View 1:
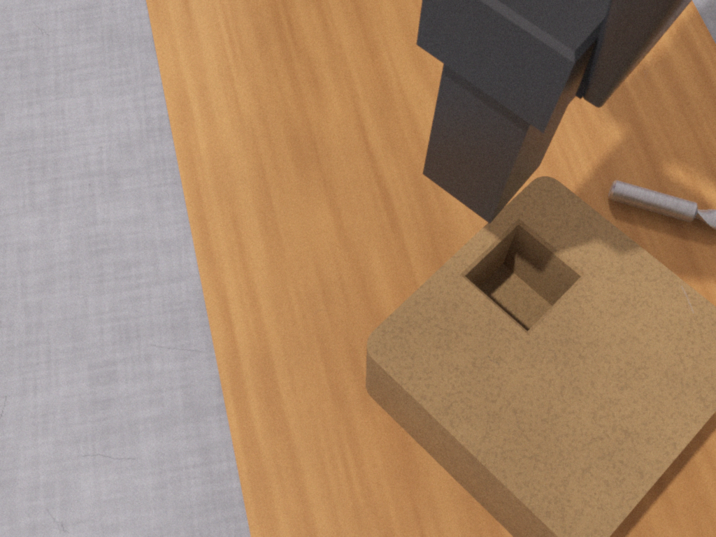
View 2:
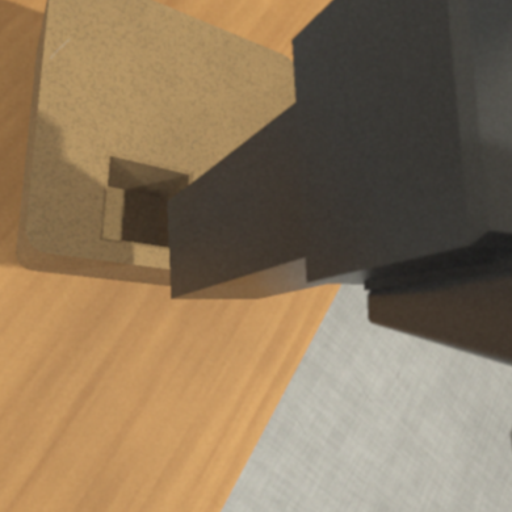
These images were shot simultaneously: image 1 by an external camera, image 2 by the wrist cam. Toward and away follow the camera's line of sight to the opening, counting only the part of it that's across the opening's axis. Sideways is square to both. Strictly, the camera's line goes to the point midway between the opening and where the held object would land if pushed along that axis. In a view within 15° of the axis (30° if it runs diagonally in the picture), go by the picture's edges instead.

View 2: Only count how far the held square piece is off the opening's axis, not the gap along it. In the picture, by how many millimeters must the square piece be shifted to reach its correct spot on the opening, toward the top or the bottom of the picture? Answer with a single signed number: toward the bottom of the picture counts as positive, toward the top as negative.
-17.9 mm

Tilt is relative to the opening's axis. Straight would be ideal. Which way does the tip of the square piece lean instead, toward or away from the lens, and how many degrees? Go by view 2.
Toward the lens, 3°

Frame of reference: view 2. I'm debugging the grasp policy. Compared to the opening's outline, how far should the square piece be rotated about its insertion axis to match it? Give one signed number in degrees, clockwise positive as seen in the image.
5°
